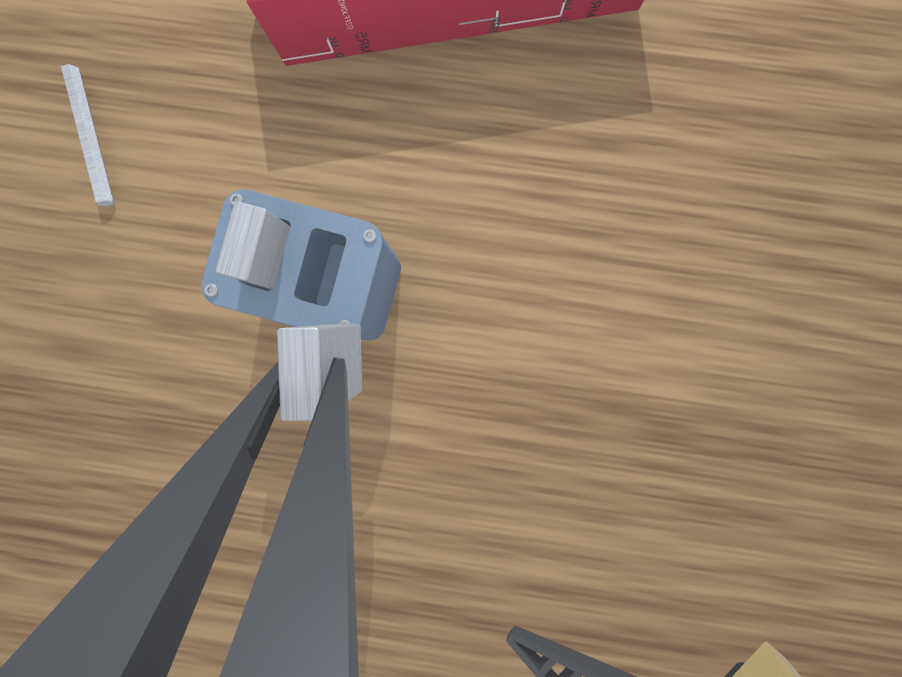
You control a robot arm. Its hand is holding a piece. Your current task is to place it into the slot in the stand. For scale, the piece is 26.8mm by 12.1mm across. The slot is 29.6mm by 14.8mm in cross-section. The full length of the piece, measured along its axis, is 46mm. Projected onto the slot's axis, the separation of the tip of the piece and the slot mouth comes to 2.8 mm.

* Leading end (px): (346, 358)
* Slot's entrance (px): (320, 267)
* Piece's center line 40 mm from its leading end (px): (307, 371)
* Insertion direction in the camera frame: [0.02, 0.02, 1.00]
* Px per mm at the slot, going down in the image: 2.5
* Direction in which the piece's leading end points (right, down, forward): [0.05, -0.06, 1.00]
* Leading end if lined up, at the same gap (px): (317, 265)
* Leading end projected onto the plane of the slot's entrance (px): (348, 358)
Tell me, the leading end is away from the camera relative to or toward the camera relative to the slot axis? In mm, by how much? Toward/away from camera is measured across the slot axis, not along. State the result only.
Toward, 20.6 mm
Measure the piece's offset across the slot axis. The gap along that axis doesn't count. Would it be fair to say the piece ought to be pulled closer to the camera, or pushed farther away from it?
pushed
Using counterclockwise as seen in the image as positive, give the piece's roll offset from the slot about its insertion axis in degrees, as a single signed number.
16
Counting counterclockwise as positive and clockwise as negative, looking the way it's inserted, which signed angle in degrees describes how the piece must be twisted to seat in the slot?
-16°
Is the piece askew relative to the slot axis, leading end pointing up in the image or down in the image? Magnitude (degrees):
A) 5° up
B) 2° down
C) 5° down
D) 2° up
A
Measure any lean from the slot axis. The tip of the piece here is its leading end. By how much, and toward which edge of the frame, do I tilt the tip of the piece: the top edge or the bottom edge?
5° toward the bottom edge
